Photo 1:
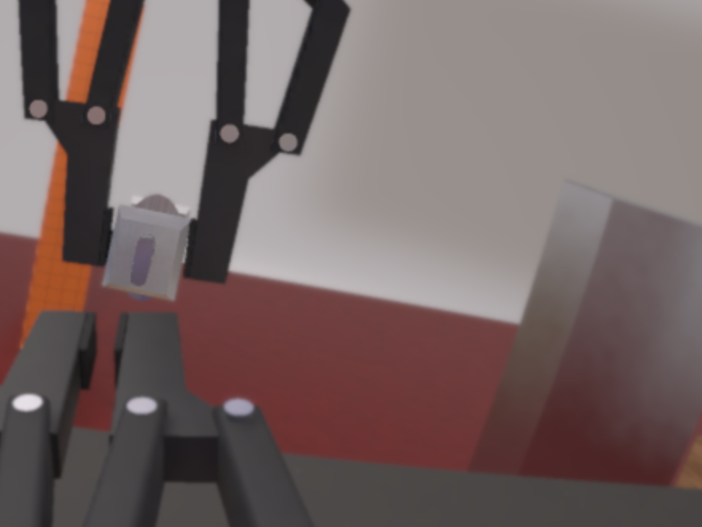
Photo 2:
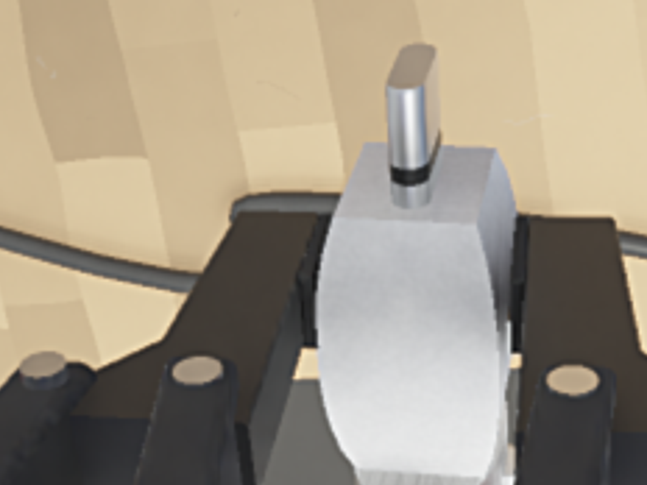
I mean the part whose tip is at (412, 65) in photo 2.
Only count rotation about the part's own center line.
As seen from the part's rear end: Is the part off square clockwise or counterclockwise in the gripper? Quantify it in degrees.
4° counterclockwise
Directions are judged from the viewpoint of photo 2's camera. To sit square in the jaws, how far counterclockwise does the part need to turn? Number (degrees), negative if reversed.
4
